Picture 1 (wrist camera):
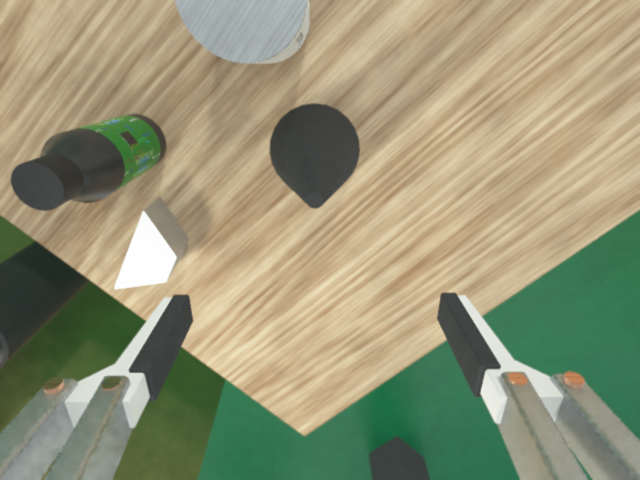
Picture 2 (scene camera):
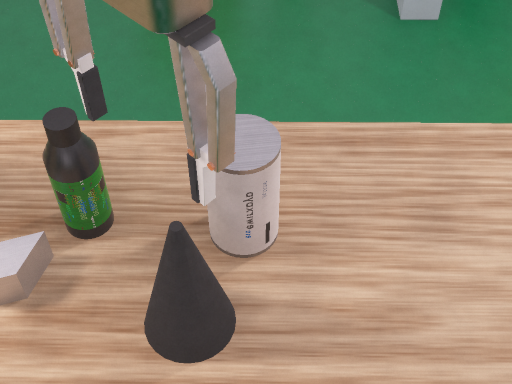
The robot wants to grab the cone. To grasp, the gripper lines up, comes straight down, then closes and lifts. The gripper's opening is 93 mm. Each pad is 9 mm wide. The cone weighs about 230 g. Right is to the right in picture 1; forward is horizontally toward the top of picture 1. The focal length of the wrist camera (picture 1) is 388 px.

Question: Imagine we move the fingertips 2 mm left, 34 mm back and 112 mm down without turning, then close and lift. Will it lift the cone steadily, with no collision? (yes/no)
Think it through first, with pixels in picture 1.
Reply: Open fingertips: (242, 254) and (380, 253)
Their height above the table: 111 mm
Way in: clear.
Between the pads: nothing. They close 31 mm to the side of it.
Answer: no

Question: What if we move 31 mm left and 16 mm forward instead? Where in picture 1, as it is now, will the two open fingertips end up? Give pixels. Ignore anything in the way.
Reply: (98, 270) and (358, 268)

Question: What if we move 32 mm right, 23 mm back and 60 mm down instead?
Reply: (287, 278) and (458, 277)
